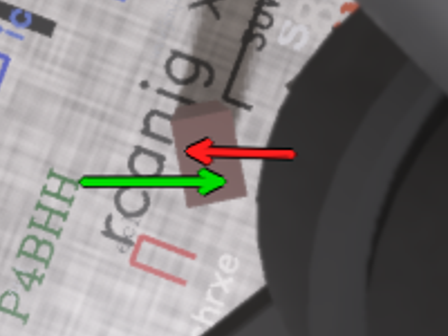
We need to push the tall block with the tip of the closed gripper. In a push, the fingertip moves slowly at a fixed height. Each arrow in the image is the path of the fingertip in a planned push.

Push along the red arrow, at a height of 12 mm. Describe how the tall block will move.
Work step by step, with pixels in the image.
The push goes from (291, 154) to (190, 151).
In the image, it goes mostly left.
The center of mass is at (204, 143). Projected to the push's height, it's at (202, 134).
The push's line passes below the center of mass.
Pushing left, below the center of mass, turns it clockwise.
Answer: It slides, and turns clockwise by about 60° (seen from above).
